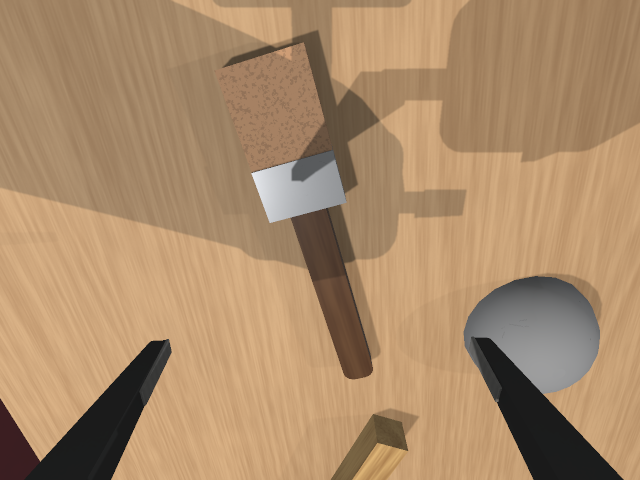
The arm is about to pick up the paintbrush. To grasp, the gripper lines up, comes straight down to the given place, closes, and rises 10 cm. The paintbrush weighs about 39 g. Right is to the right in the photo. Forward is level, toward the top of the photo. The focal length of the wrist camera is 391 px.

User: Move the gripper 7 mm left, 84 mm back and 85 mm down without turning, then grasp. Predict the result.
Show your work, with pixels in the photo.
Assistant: Open fingertips: (231, 358) and (385, 357)
Their height above the table: 8 mm
Way in: clear.
The fingers overlap it by 4 mm from their tips.
Width at the pads: 17 mm
Once gripped, the pads press on it head-on.
Weight: about 39 g
Center of mass: (310, 216), 94 mm horizontally from the middle of where it's gripped
The pads can hold that.
Answer: It's held firmly, and lifts cleanly.
